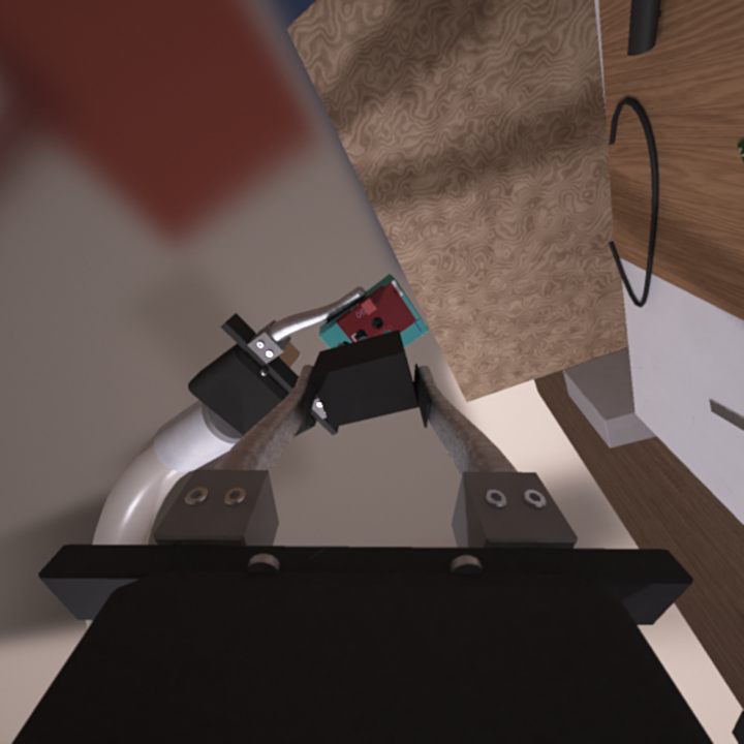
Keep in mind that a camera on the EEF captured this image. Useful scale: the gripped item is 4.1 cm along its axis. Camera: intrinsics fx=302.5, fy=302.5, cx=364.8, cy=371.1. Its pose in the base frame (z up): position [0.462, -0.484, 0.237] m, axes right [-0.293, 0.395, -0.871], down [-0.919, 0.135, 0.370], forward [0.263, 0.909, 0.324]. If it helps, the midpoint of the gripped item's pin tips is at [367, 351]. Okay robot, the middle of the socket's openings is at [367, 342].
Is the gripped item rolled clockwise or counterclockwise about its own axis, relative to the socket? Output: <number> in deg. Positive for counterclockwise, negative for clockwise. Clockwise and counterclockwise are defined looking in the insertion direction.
-19

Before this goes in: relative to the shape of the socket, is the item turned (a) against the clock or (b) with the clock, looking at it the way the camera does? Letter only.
b

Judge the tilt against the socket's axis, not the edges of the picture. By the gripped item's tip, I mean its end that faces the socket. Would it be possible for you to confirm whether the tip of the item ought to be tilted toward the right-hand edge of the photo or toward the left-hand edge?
It ought to be tilted toward the left-hand edge.

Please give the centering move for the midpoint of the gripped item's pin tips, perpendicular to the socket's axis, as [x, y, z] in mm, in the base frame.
[-5.0, 4.6, 0.4]

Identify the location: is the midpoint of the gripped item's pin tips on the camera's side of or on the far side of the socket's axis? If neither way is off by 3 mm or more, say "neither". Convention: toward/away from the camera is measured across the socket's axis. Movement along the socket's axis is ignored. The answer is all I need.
Camera's side

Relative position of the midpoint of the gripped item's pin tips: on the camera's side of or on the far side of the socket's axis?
Camera's side

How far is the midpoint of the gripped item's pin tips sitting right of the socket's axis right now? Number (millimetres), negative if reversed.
-1.3

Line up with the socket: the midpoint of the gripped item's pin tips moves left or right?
Right

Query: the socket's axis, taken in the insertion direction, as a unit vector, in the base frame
[0.67, 0.71, 0.21]

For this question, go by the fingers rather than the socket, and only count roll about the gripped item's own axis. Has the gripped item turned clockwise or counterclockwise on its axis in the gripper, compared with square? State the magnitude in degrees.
17° counterclockwise

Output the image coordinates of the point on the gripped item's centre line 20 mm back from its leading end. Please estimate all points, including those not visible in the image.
[366, 368]

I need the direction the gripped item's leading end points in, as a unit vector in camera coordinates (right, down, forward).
[0.03, -0.45, 0.89]

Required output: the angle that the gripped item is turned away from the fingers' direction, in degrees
2

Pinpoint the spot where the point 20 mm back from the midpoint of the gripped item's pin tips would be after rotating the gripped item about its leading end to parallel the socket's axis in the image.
[372, 368]

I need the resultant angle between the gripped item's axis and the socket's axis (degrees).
7
